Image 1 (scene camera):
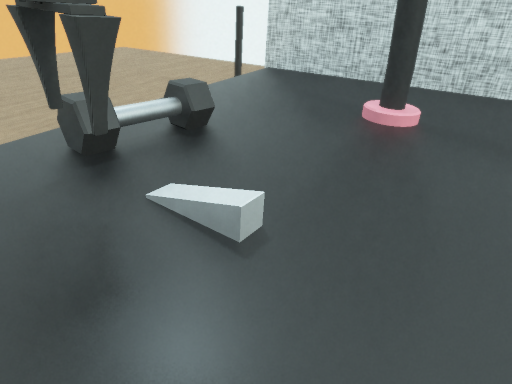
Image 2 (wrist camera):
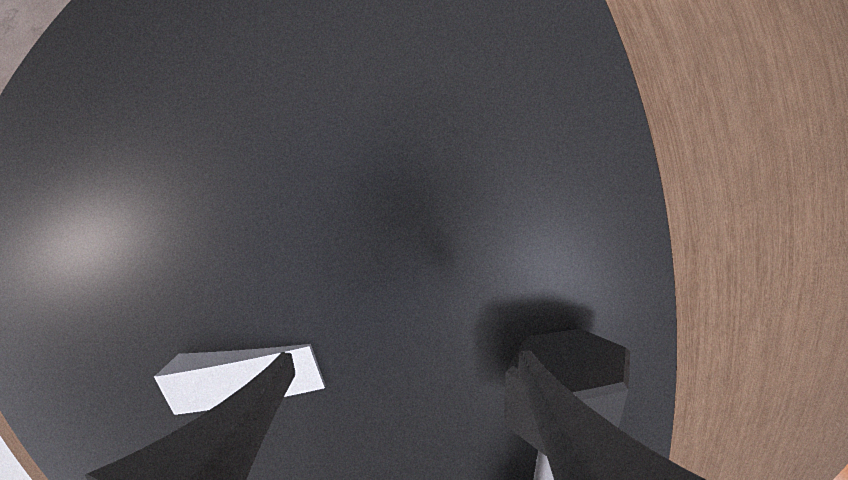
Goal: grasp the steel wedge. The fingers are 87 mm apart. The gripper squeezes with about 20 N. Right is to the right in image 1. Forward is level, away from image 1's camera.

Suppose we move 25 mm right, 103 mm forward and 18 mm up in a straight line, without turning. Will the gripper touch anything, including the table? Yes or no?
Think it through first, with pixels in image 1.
Path of the gripper's tip: (76, 120) to (138, 78)
Height above the table: 60 mm to 78 mm
Nothing is in the way.
Answer: No
